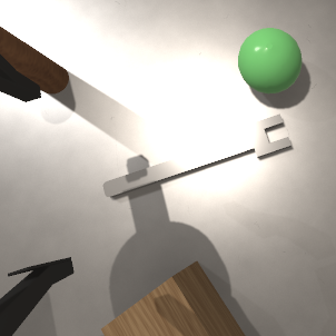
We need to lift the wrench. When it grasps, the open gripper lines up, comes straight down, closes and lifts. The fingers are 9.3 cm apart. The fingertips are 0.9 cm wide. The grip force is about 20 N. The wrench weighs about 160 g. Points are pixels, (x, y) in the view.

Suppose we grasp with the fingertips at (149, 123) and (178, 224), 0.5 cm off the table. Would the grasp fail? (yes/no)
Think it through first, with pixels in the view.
Way in: clear.
The fingers overlap it by 0.3 cm from their tips.
Width at the pads: 1.3 cm
Once gripped, the pads press on it head-on.
Weight: about 160 g
Center of mass: (205, 157), 3.8 cm horizontally from the middle of where it's gripped
The pads can hold that.
Answer: no
